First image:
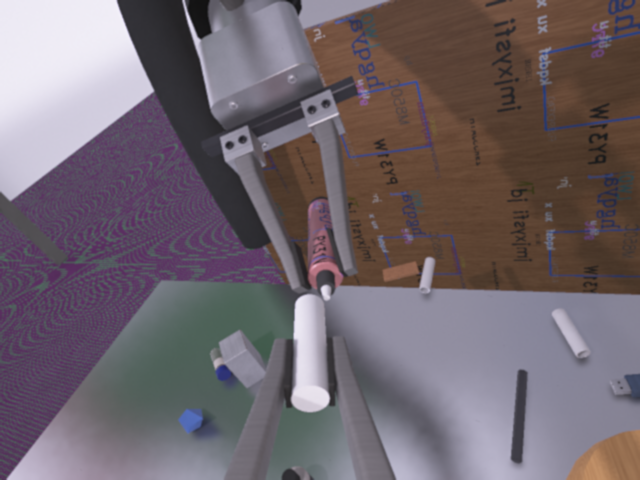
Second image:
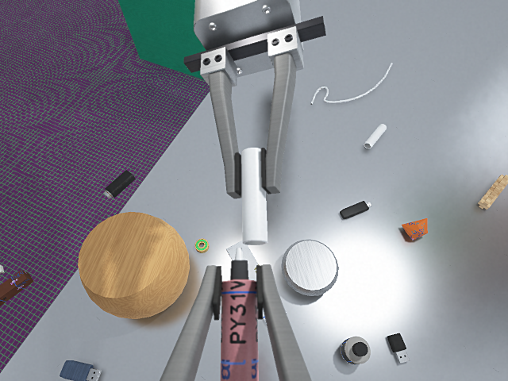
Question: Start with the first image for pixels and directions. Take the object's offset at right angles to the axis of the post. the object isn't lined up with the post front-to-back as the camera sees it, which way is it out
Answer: back, away from the camera
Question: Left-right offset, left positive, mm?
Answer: 8 mm
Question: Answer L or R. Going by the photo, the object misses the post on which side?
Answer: L
